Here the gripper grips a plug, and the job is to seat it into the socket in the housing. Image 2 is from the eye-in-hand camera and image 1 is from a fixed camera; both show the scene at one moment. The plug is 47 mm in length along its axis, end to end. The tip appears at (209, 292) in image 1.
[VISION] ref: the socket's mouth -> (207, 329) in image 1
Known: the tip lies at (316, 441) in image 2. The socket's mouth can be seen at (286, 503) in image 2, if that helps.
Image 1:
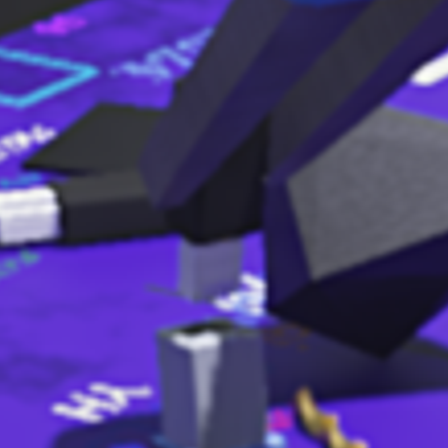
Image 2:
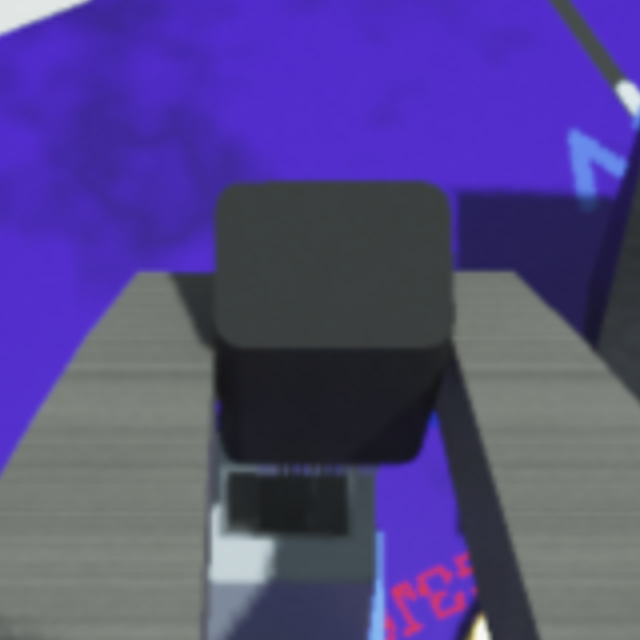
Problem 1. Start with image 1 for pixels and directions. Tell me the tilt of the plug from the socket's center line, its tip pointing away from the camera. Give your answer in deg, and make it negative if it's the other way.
14
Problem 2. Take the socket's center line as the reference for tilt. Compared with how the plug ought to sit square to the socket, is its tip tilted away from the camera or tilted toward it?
Away from the camera
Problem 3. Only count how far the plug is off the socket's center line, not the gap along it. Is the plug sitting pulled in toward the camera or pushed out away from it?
Pushed out away from the camera, 4 mm.
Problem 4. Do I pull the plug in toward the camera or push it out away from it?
Pull it in toward the camera, 4 mm.
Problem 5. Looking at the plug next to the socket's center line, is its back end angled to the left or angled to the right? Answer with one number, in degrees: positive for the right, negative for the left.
7
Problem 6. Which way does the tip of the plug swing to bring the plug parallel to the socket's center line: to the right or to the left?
Right
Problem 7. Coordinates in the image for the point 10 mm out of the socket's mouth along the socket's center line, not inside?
(203, 283)
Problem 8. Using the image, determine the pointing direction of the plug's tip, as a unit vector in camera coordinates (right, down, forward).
[-0.12, 0.77, 0.63]
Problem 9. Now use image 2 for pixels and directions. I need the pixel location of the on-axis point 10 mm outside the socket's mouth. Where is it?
(288, 449)
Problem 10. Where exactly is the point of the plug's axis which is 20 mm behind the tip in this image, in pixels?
(322, 377)
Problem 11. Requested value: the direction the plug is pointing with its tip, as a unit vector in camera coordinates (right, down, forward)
[0.01, 0.34, 0.94]
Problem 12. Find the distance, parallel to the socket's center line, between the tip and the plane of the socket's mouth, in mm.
7 mm
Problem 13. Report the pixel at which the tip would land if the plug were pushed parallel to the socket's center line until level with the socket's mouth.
(314, 479)
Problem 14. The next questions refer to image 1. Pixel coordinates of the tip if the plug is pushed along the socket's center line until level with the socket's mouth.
(211, 324)
